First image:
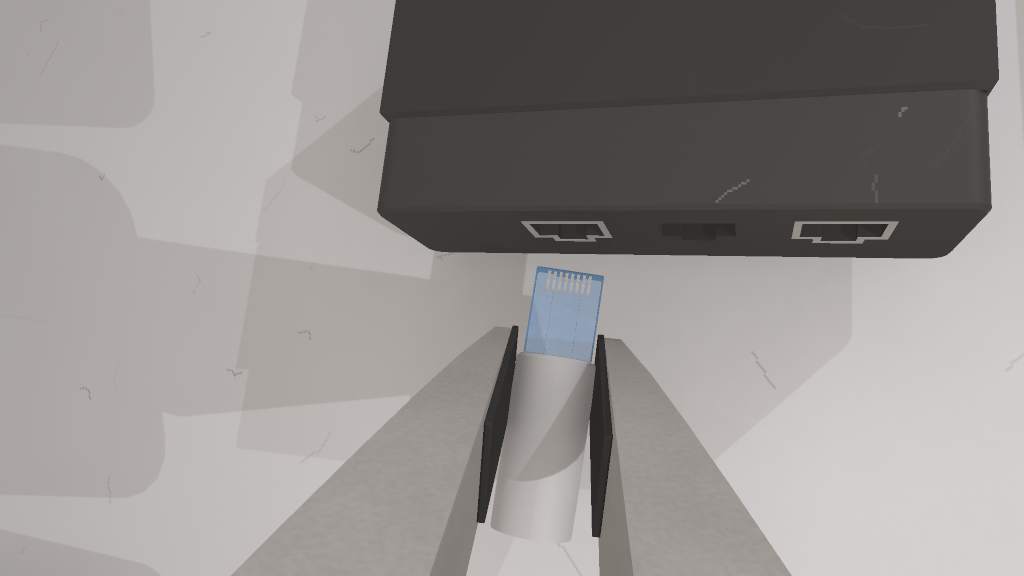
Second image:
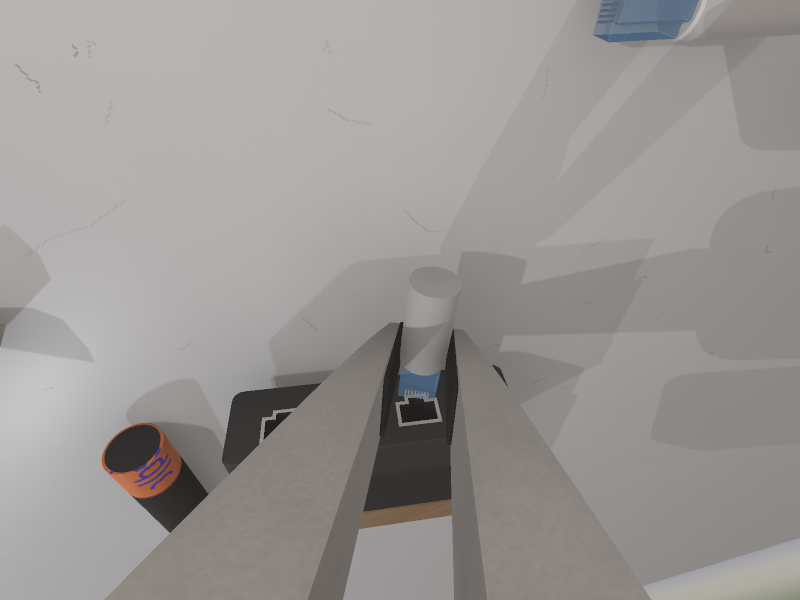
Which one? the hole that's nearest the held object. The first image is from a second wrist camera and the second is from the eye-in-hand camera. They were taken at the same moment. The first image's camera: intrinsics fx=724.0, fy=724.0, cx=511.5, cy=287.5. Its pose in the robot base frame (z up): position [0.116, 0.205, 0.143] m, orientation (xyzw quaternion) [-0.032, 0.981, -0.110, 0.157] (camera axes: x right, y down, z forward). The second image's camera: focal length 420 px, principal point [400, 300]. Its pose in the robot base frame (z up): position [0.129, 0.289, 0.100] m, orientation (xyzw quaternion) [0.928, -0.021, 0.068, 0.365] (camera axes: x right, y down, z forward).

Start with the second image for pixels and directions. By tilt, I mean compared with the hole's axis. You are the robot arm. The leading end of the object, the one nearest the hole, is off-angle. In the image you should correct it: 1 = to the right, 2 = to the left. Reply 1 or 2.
1
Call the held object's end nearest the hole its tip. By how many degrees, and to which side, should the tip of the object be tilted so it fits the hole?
4° to the right
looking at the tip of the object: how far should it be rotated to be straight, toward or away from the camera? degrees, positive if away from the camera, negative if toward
+4°
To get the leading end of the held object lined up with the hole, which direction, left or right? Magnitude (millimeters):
1 mm right
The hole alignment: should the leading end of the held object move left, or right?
right
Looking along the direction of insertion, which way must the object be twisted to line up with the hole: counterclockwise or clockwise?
counterclockwise
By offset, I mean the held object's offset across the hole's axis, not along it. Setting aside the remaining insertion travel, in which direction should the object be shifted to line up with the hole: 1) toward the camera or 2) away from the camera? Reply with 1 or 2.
1
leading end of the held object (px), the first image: [570, 273]
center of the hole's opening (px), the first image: [567, 229]
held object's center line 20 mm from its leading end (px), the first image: [552, 387]
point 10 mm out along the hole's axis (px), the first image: [562, 286]
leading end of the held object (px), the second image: [416, 390]
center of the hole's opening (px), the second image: [418, 411]
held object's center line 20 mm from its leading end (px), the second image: [424, 347]
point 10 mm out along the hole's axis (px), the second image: [419, 394]
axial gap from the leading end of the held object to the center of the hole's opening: 7 mm
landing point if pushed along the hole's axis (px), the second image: [415, 402]
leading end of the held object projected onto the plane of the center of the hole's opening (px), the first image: [573, 235]
